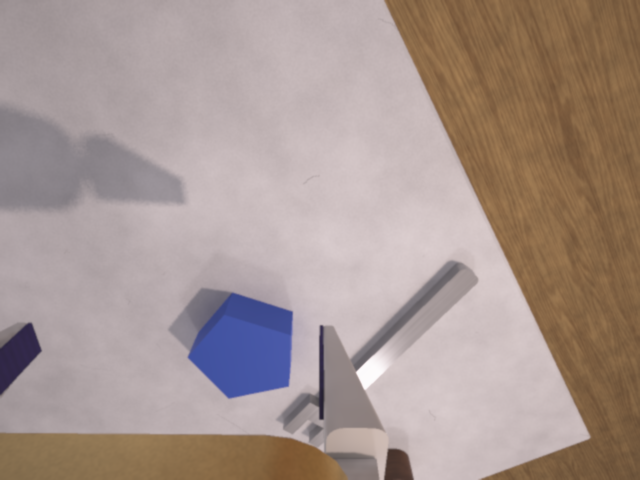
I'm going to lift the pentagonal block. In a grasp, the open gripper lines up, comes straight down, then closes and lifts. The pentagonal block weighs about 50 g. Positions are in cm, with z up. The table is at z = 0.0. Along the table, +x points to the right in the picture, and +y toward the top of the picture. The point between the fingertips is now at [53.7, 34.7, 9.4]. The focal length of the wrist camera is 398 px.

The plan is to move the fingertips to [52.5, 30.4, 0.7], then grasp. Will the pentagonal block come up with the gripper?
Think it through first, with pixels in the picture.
Open fingertips: [136, 299] and [298, 301]
Their height above the table: 0.7 cm
Way in: clear.
The fingers overlap it by 1.5 cm from their tips.
They meet a corner or a slope.
That's too steep for friction to hold.
Answer: No.

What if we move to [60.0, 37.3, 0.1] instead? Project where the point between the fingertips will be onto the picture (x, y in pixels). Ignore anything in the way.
[351, 179]

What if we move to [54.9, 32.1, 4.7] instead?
[244, 317]
